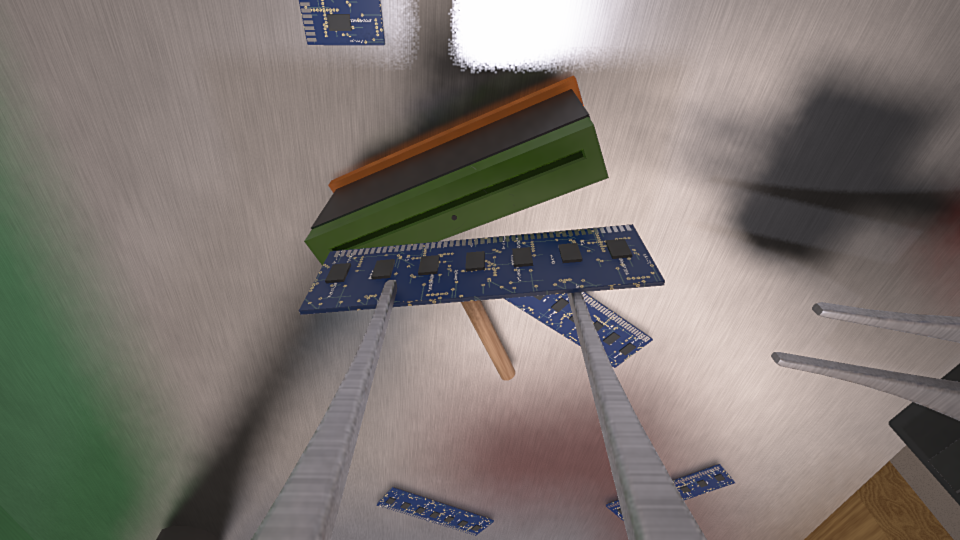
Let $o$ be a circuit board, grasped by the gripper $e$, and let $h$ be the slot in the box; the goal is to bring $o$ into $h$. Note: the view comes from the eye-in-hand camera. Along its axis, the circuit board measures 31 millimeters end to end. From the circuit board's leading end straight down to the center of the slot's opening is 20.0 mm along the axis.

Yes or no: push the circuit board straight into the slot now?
No. Turn the circuit board 16.9° counterclockwise, as seen from its back end. Shift the circuit board 11.0 mm left and 0.9 mm closer to the camera. Then push it straight in.
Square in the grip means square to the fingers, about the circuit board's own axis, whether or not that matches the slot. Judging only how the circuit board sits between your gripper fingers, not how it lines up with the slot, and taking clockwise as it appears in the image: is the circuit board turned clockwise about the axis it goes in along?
No
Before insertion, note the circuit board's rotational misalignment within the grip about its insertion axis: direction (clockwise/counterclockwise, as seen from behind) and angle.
Counterclockwise, 6.5°
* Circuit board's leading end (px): (478, 239)
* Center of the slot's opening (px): (448, 206)
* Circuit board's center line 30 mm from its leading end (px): (476, 296)
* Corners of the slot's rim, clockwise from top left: (334, 248), (576, 153), (578, 159), (338, 252)
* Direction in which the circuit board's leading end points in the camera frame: [0.01, -0.57, 0.82]
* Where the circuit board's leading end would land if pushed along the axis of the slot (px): (478, 211)
